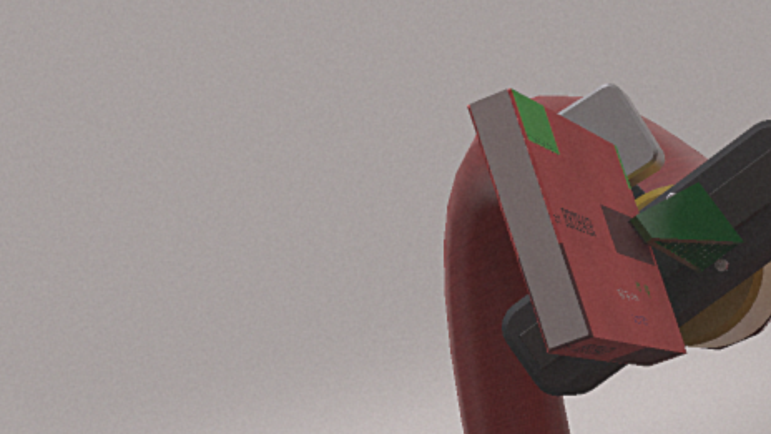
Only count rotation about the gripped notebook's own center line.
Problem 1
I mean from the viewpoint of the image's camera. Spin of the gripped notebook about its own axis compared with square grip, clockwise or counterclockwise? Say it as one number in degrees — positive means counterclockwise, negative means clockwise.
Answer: -17

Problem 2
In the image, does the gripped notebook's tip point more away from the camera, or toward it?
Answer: toward
